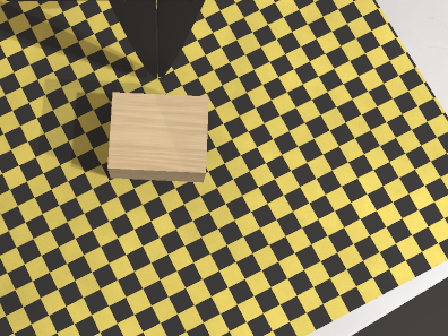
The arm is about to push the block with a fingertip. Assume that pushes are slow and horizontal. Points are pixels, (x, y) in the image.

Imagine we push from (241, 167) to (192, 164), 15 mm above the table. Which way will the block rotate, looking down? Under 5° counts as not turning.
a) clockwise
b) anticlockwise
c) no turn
a
